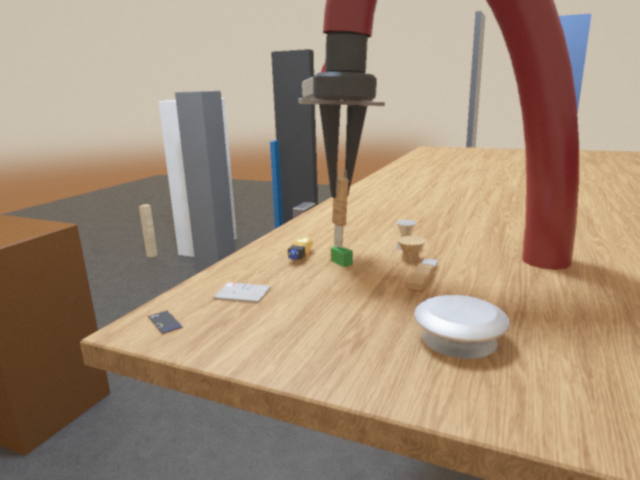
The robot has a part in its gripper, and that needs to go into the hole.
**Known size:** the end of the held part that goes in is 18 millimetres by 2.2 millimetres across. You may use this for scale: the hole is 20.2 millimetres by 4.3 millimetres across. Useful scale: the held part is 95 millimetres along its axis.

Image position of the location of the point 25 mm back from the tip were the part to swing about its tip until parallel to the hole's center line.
(337,229)
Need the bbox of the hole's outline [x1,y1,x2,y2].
[336, 246, 347, 251]
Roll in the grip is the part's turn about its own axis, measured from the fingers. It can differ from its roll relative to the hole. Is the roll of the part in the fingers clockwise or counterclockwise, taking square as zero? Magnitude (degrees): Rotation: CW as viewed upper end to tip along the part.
Can't tell exactly from this view: probably between 11° clockwise and 25° counterclockwise. I'd look again from closer, or from another side.
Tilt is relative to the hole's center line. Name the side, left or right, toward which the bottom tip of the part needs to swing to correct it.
right
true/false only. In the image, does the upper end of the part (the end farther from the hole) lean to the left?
false
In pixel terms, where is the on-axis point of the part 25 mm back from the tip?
(338,229)
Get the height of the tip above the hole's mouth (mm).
3
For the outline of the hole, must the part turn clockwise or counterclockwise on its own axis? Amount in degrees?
Can't tell exactly from this view: somewhere between 24° clockwise and 12° counterclockwise. A closer look or another angle would help.
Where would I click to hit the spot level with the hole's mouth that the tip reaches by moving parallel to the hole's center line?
(338,248)
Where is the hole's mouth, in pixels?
(341,248)
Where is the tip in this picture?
(338,246)
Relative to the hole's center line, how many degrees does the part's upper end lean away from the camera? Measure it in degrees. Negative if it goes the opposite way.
2
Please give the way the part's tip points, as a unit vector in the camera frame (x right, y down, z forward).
[-0.03, 0.96, 0.28]
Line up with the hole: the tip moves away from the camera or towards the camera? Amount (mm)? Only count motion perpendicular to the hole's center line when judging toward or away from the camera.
Can't tell exactly from this view: somewhere between 15 mm towards and 2 mm away. A closer look or another angle would help.
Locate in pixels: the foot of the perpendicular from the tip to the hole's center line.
(341,246)
